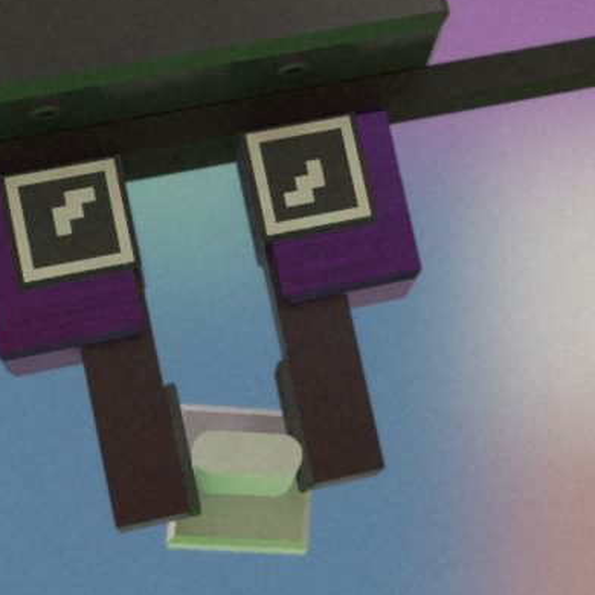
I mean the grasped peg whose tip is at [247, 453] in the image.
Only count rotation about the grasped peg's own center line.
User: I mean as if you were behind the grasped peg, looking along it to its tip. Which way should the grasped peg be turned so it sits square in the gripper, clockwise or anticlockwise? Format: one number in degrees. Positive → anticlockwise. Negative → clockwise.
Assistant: -15.8
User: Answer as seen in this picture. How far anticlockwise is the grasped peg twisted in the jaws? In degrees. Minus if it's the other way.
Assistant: -15.8
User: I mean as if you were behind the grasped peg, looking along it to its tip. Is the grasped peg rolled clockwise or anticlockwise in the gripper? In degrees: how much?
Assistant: Anticlockwise, 15.8°
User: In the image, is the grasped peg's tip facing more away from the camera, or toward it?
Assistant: Toward
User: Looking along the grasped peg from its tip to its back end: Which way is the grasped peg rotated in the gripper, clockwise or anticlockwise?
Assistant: Clockwise
